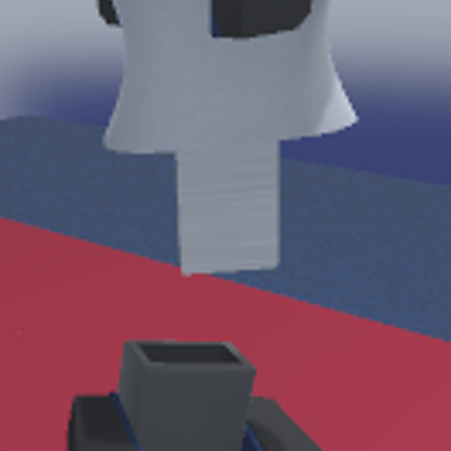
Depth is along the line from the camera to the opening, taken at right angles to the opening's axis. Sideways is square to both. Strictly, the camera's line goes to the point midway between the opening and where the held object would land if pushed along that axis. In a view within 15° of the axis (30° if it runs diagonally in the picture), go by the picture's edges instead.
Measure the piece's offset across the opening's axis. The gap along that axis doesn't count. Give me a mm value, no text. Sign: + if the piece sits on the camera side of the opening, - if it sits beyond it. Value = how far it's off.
6.1
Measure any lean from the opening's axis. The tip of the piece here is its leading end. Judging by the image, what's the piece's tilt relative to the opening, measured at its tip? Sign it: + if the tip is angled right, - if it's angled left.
10.1°
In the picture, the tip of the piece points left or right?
right
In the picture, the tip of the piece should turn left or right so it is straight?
left
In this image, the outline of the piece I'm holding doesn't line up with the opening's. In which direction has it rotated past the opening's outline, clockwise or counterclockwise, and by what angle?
Clockwise, 15.4°.
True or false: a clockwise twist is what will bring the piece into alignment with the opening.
False
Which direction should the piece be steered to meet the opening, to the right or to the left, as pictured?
It should be steered to the left.
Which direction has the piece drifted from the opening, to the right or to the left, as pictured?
It has drifted to the right.
